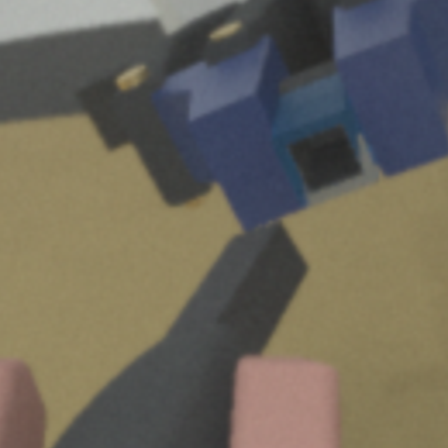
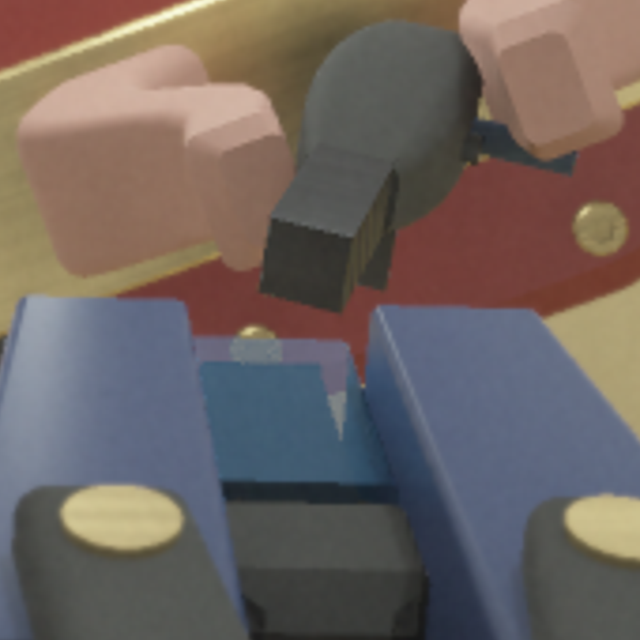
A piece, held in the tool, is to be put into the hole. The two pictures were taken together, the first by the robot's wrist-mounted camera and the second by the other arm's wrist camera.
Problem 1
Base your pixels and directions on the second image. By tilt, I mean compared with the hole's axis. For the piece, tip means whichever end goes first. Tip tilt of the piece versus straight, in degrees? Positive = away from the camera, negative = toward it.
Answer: -8°

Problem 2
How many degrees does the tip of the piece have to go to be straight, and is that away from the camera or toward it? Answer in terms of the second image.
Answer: 8°, away from the camera

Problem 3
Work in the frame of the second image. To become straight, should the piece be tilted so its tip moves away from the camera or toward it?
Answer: It should be tilted so its tip moves away from the camera.

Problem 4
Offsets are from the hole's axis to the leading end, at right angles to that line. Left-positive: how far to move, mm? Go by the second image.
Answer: 5.0 mm

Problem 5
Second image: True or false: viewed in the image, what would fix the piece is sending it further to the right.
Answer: False

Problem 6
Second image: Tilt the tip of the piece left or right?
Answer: Right

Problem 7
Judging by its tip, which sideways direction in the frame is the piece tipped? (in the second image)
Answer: Left

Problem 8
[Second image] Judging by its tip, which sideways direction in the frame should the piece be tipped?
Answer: Right
